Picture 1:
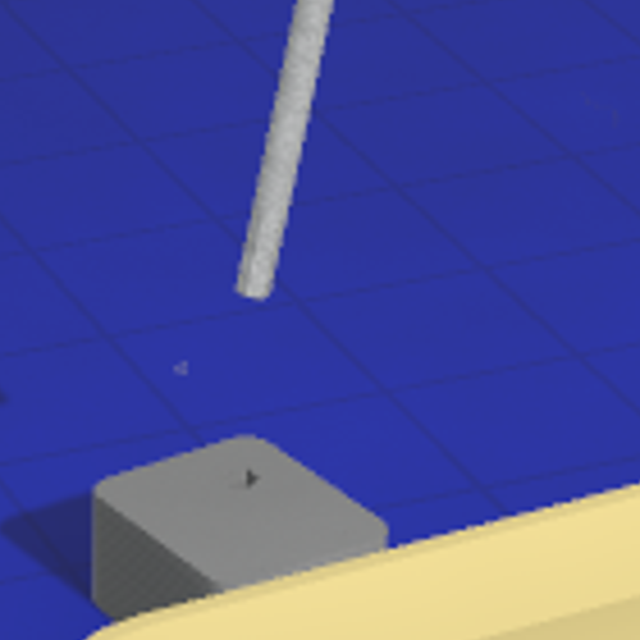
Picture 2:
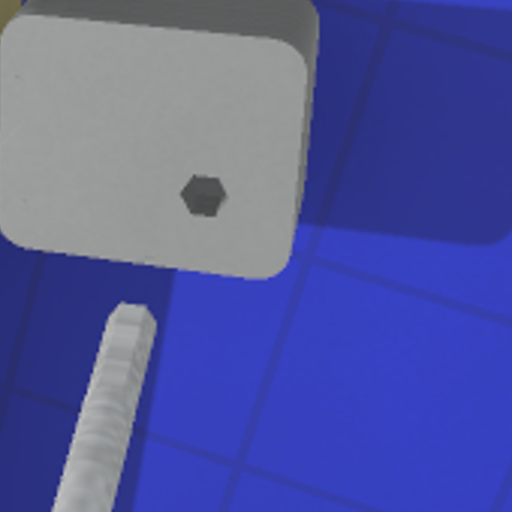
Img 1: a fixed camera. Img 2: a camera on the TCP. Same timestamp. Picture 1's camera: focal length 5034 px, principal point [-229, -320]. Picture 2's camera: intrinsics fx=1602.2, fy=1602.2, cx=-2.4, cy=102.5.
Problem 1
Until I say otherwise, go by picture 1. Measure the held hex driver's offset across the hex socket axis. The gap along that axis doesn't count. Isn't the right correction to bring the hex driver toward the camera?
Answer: No
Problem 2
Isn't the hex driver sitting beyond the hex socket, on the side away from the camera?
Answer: No
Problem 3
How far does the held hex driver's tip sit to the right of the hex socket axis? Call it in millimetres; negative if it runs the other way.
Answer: 1.4
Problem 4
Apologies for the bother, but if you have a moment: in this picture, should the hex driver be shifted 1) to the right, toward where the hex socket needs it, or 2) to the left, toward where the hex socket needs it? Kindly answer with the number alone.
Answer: 2
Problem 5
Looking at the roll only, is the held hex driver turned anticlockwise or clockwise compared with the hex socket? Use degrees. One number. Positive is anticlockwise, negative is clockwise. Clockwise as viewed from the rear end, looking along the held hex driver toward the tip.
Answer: 0
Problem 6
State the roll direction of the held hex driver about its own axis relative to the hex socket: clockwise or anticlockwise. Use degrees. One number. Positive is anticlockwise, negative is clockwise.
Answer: 0
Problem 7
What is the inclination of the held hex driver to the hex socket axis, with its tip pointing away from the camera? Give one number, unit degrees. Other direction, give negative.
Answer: -9
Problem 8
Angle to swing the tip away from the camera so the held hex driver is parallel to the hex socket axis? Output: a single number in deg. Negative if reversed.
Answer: 9
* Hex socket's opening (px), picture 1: [239, 478]
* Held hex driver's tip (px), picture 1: [252, 294]
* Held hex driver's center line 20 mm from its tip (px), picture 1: [286, 132]
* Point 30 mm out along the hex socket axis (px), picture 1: [240, 249]
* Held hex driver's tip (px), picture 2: [133, 318]
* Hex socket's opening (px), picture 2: [204, 196]
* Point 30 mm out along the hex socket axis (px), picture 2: [150, 351]
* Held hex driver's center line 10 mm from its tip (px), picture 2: [110, 406]
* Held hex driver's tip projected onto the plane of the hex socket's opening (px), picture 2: [181, 194]
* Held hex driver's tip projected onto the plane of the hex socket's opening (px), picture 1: [250, 485]
